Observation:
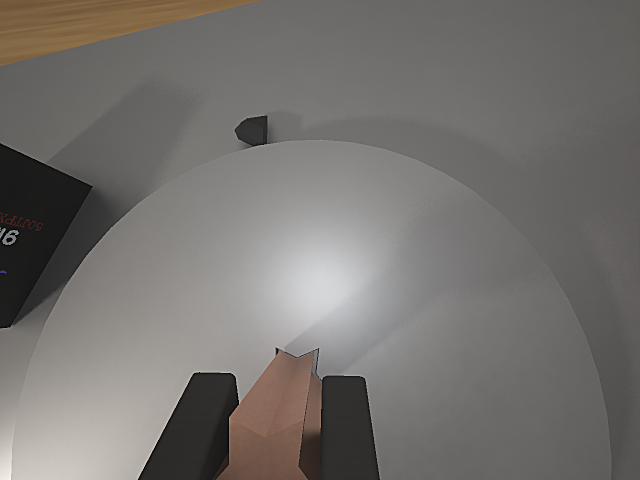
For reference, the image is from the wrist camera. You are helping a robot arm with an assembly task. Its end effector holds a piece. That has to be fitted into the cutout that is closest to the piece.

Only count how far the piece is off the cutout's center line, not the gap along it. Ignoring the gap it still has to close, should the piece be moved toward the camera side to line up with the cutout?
No
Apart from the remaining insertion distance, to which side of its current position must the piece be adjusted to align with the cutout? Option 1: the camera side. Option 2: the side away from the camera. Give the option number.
2
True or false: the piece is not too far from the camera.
True
